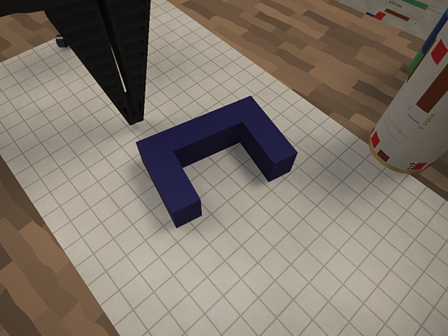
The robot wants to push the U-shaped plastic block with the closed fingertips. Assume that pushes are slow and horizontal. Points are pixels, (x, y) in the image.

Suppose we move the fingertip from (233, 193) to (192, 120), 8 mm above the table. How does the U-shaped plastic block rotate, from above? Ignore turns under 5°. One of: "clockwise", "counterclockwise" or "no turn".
no turn
